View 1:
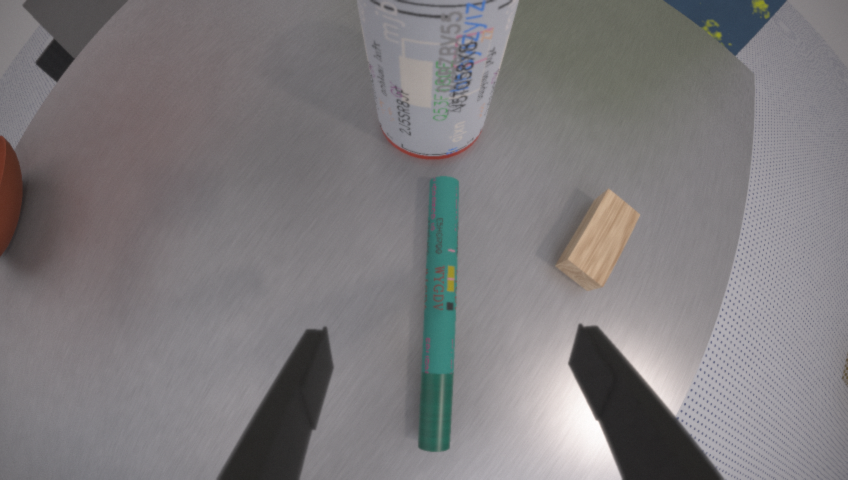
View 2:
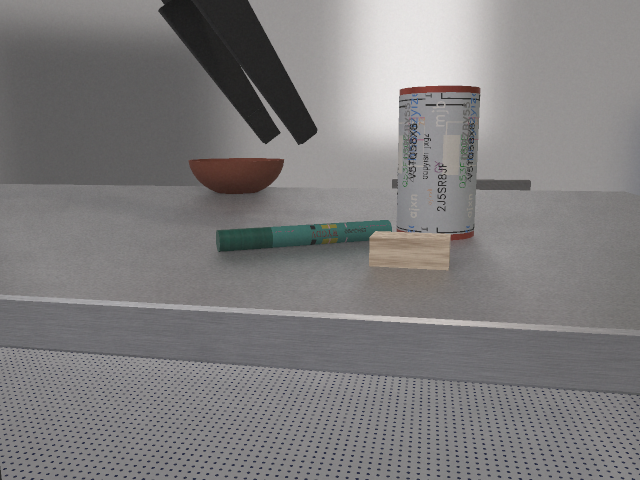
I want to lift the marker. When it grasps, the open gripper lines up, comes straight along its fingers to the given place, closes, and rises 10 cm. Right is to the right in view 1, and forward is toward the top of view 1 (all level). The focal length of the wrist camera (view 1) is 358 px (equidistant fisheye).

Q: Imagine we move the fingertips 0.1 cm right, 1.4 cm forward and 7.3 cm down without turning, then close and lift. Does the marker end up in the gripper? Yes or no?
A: Yes

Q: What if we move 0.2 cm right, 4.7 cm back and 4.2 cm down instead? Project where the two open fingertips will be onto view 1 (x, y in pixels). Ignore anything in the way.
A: (360, 451) and (535, 447)

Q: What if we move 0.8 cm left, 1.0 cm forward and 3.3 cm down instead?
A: (333, 317) and (521, 317)

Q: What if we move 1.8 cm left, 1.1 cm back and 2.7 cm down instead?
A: (302, 370) and (498, 373)

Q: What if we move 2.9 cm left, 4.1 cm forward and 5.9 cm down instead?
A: (306, 253) and (459, 254)
